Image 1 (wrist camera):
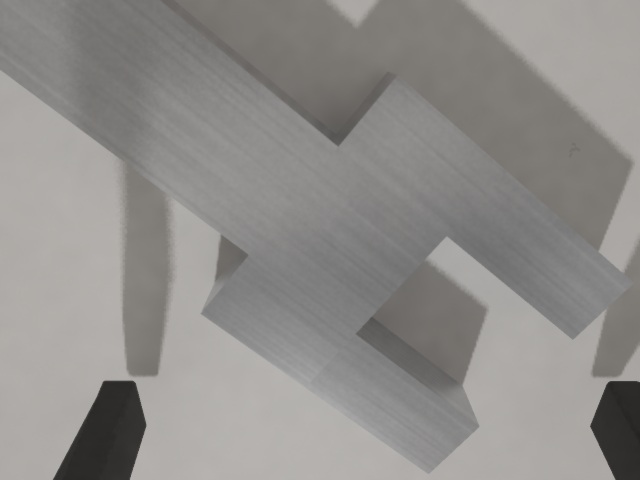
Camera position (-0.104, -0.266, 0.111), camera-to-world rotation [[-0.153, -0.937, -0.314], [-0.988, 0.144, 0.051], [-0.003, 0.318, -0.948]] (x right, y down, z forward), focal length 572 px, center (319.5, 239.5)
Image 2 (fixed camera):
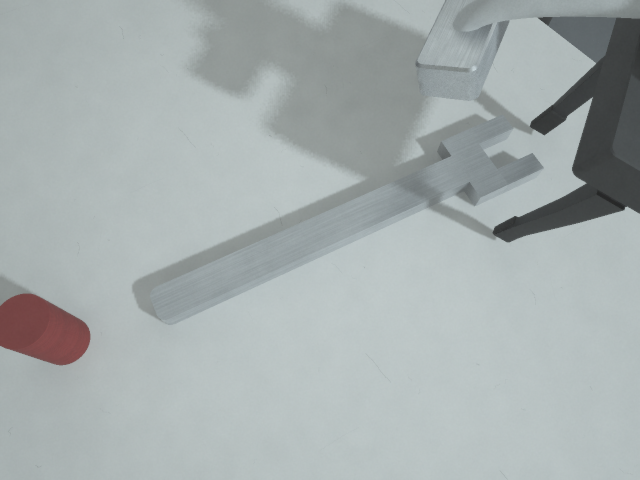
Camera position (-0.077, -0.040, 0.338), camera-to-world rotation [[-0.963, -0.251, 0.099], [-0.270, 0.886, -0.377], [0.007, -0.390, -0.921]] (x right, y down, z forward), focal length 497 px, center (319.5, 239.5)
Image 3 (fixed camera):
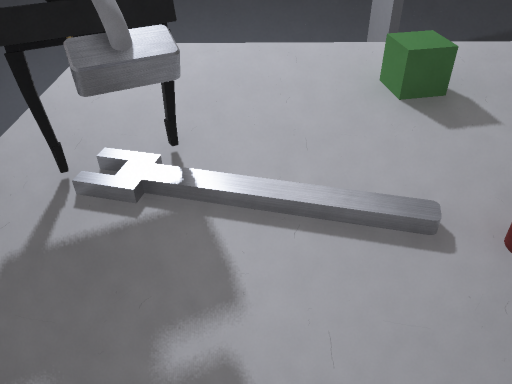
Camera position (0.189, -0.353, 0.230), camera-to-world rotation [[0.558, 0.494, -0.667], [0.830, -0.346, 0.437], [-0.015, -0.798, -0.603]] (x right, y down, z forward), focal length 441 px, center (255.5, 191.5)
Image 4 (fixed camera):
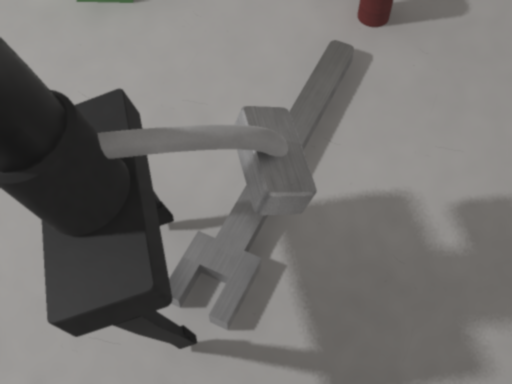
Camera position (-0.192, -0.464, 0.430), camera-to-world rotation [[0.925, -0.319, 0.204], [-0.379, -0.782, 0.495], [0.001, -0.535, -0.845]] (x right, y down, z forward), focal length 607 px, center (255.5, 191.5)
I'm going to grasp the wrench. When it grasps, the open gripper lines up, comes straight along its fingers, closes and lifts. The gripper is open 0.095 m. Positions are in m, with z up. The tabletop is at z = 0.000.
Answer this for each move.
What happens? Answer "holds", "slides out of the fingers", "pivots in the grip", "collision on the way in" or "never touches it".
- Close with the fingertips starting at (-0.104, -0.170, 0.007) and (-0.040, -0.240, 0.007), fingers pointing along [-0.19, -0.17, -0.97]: holds
